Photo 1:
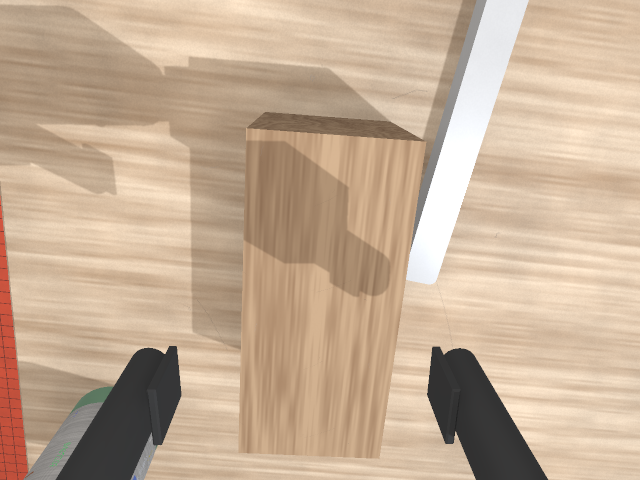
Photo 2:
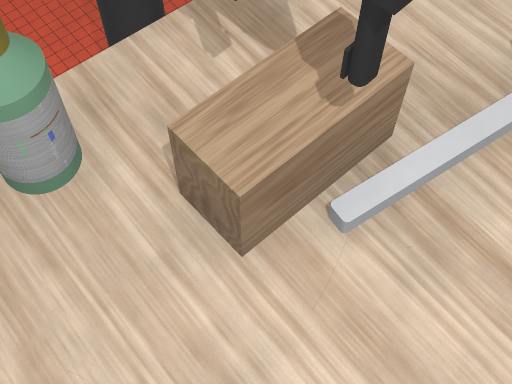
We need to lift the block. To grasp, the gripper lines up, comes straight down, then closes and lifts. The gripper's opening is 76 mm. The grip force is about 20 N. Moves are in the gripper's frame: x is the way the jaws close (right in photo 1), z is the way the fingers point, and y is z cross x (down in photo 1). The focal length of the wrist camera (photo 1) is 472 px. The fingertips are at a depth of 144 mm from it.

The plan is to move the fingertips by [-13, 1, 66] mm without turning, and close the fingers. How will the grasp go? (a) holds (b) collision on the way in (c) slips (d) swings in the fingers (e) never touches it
b

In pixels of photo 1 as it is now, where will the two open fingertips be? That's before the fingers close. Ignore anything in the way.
[189, 281] and [363, 282]

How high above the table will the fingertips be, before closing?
55 mm

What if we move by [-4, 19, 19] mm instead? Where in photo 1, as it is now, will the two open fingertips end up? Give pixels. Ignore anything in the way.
[186, 384] and [400, 384]

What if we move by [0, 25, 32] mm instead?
[206, 376] and [403, 376]
